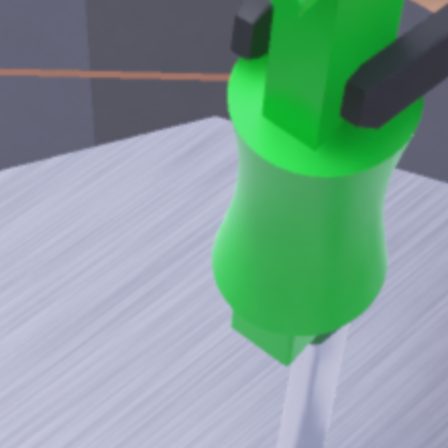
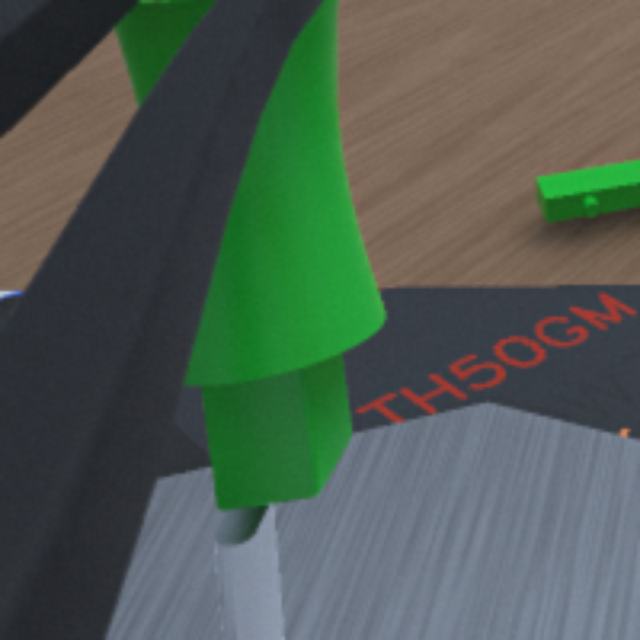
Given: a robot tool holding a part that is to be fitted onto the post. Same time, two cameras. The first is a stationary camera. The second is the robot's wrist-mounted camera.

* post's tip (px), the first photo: [323, 324]
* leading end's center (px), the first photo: [291, 310]
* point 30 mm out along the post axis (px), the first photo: [365, 102]
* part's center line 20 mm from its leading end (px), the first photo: [308, 203]
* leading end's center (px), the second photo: [287, 474]
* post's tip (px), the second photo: [244, 515]
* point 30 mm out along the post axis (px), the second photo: [214, 142]
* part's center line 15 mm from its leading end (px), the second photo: [262, 277]
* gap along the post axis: 2 mm
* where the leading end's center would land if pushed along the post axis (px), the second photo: [289, 494]
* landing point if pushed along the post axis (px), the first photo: [289, 322]
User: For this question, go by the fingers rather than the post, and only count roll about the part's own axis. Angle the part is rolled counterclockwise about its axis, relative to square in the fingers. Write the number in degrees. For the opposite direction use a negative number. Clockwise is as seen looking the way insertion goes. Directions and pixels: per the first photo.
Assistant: 2.3
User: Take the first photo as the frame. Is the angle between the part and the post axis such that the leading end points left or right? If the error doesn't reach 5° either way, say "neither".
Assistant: neither
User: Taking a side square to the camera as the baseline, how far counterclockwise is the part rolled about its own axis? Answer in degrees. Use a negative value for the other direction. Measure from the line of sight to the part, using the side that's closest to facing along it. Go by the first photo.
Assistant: -29.2
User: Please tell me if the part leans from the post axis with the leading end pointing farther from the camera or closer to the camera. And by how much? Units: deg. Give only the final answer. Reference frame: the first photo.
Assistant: 14.4° farther
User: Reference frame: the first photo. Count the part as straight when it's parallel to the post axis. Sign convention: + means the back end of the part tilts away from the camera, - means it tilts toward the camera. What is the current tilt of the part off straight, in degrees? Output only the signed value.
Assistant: -14.4
